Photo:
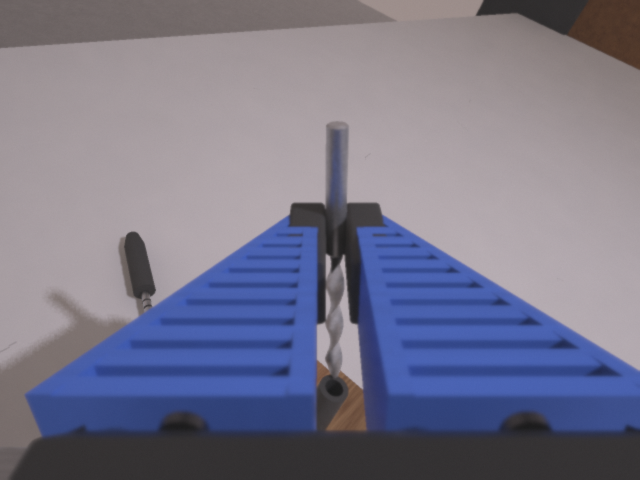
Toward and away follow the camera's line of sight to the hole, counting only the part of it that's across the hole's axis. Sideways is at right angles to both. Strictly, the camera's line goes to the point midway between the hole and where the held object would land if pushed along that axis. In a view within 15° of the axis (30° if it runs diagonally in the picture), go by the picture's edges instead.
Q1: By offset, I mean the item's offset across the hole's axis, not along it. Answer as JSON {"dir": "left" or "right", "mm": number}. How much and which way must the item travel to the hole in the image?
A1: {"dir": "right", "mm": 2}
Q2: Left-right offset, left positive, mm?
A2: 2 mm
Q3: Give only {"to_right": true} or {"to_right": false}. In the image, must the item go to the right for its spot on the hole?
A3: {"to_right": true}
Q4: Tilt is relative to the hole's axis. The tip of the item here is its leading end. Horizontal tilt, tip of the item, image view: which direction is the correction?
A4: Left
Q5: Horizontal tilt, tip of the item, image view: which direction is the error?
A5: Right
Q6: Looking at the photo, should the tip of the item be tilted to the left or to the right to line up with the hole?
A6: To the left.
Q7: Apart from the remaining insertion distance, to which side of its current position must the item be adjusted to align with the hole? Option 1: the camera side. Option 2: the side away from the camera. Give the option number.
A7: 1
